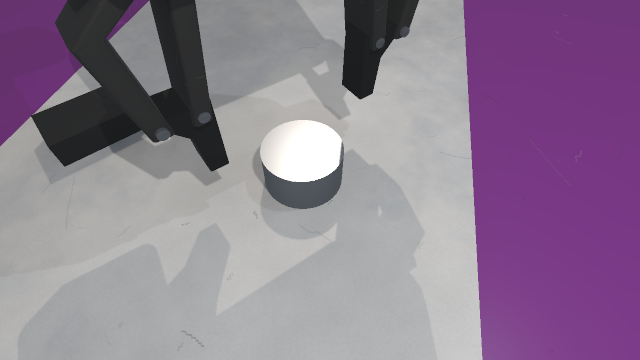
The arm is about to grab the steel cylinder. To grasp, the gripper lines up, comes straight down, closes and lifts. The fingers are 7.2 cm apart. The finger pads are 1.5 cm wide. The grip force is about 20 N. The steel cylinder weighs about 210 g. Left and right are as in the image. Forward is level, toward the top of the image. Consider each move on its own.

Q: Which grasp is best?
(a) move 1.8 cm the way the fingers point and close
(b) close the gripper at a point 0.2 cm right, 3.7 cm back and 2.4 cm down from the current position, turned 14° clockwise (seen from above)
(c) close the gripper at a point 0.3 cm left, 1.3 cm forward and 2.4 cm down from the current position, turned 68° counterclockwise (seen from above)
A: (a)

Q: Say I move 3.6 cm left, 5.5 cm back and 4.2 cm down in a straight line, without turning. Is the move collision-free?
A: No.

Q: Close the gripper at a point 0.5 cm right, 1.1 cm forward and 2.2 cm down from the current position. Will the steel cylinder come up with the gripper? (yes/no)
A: no

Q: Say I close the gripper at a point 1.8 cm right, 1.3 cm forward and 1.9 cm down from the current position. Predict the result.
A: A finger hits the steel cylinder on the way in.

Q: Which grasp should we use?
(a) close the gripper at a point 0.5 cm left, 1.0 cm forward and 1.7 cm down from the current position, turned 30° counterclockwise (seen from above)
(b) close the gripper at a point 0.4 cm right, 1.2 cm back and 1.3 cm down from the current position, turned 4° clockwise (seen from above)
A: (b)

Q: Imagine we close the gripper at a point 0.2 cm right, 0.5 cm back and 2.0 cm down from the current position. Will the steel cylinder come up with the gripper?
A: Yes.

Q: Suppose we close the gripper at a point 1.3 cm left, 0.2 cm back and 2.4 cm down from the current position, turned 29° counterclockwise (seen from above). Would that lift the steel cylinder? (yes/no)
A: no
